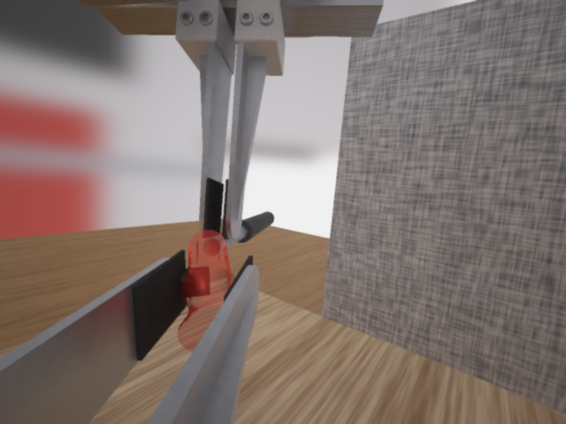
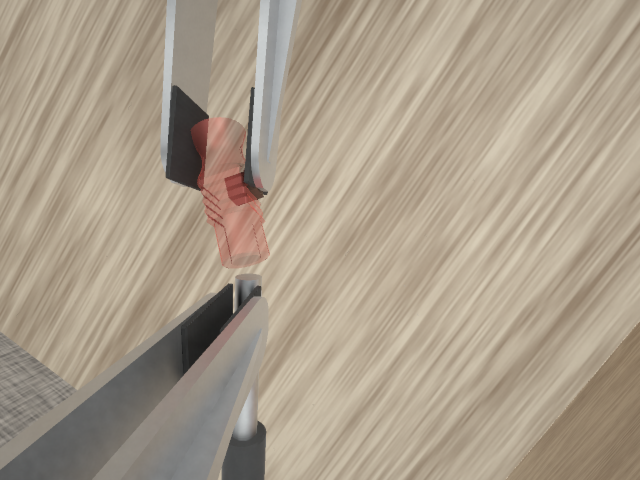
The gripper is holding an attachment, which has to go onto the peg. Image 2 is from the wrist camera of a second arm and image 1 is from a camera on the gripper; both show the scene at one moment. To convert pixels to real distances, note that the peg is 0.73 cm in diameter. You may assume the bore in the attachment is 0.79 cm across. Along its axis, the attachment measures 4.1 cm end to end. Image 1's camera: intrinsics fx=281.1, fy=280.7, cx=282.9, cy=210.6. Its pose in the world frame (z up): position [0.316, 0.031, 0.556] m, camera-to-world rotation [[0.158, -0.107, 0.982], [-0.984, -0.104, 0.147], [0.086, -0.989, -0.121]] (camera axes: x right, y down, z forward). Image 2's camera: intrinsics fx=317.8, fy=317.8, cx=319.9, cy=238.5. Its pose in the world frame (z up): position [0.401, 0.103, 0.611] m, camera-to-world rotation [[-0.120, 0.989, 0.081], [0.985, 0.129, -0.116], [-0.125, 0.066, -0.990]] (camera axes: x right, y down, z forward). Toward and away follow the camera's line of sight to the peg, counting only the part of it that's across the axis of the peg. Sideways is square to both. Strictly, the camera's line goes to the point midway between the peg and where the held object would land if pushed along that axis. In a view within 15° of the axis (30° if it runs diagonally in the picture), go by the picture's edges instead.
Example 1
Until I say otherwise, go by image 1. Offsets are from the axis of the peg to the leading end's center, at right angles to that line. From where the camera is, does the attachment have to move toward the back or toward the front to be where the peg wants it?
back
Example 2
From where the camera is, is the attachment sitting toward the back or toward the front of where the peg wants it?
front
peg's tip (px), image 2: (248, 276)
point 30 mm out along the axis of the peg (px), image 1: (176, 265)
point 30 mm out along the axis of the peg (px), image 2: (251, 167)
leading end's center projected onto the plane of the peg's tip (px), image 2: (246, 278)
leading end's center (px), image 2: (246, 260)
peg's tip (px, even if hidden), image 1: (211, 247)
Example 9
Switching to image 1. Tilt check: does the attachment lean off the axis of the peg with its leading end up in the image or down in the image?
up
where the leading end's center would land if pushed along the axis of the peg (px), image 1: (212, 241)
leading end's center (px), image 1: (207, 244)
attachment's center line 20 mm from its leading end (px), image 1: (209, 278)
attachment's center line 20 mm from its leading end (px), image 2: (231, 196)
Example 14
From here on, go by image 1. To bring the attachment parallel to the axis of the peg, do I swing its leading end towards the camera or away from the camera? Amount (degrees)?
8.9 deg towards
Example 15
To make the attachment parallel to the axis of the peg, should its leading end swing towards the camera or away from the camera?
towards
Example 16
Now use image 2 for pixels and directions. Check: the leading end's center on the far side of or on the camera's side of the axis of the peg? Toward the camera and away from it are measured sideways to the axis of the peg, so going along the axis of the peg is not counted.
camera's side
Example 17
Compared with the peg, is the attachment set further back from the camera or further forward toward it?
Further forward
